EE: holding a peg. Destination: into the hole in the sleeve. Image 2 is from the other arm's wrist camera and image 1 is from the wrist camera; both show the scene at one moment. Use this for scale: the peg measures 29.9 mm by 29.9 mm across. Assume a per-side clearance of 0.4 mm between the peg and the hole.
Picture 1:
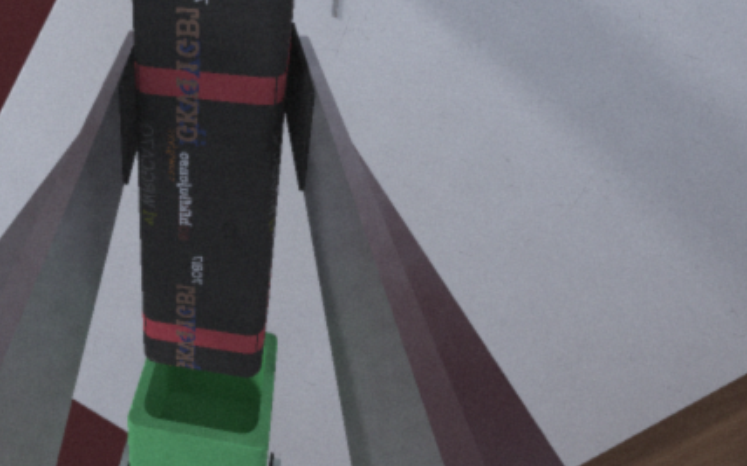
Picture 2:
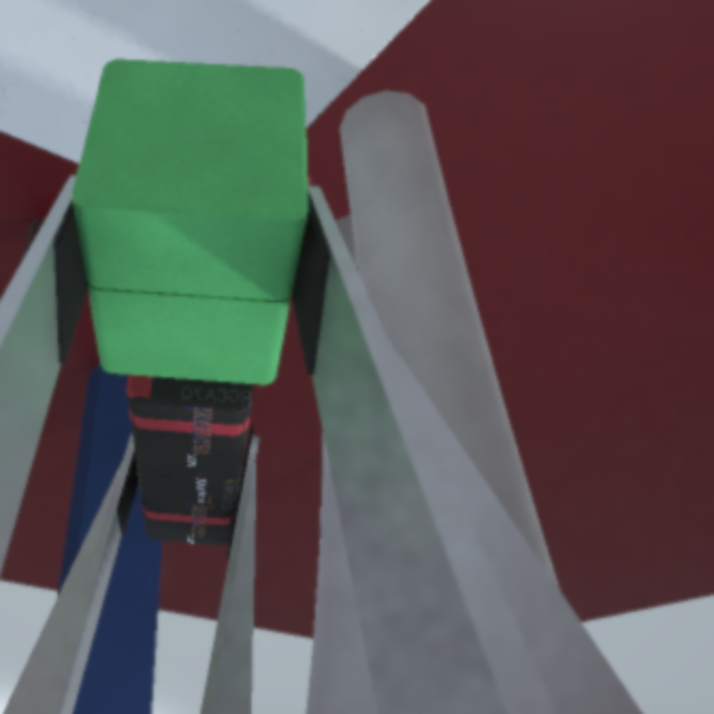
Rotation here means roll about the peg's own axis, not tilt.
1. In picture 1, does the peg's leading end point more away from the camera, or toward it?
Away

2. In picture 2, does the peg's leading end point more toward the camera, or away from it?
Toward

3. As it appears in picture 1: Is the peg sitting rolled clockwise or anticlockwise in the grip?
Clockwise

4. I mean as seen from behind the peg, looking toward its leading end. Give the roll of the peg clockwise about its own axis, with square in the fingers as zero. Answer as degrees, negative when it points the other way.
8
